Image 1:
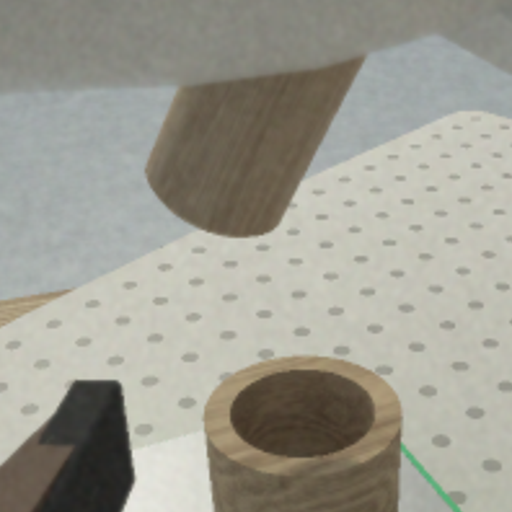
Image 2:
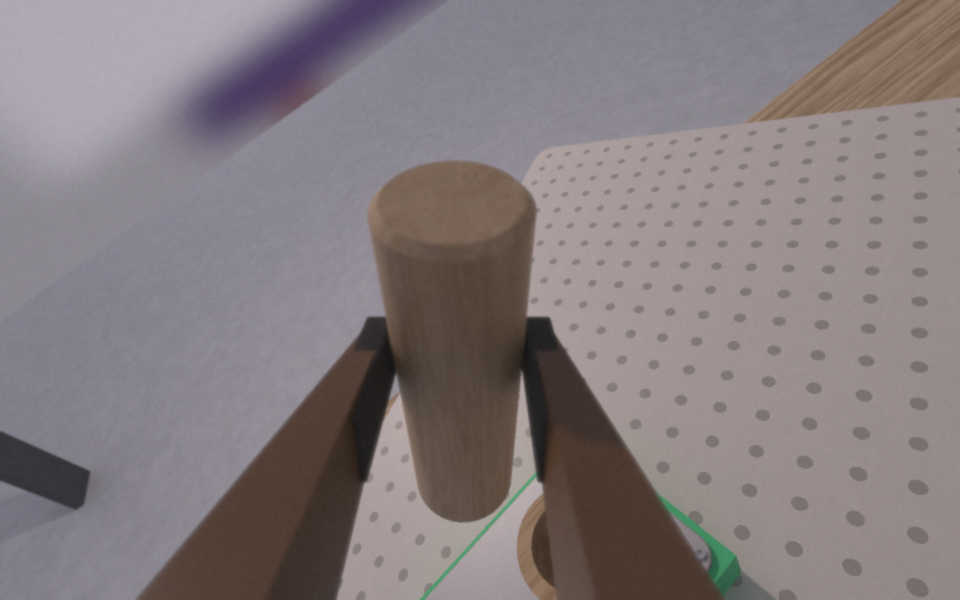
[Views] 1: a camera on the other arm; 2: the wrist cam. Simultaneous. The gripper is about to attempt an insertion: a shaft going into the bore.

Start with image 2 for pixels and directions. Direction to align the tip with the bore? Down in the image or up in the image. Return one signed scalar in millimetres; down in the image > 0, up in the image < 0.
9.8
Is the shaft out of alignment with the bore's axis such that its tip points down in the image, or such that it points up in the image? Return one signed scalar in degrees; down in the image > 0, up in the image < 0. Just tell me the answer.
1
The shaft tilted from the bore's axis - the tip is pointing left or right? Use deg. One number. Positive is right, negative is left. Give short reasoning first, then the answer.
Tip at (464, 477)
50 mm back along its center line: (460, 389)
If it were straight, that would be at (381, 403)
The difference has a component of 71.9 px right
At about 3.35 px/mm, that's 71.9 / 3.35 = 21.5 mm
Its tail end leans asin(21.5 / 50) = 25° that way, so its tip points left
Answer: -25
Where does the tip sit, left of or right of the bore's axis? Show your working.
Tip at (464, 477), bore at (573, 542)
Gap along the axis ≈ 46.0 mm
Pushed straight in, it lands at (516, 524)
Its miss has a component of 54.7 px left
Scale that way ≈ 2.51 px/mm
Offset = 54.7 / 2.51 = 21.8 mm
Answer: left
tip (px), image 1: (211, 197)
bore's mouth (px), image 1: (302, 411)
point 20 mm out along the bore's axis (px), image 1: (300, 336)
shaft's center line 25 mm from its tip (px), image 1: (256, 99)
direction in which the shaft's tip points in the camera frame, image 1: [-0.46, 0.72, 0.52]
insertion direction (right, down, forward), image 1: [-0.03, 0.84, 0.54]
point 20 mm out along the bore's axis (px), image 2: (554, 523)
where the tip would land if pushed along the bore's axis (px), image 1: (223, 374)
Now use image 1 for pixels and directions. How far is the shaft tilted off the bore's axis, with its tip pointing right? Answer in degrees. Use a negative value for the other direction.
-24
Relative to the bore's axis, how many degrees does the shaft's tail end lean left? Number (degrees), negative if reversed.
-24
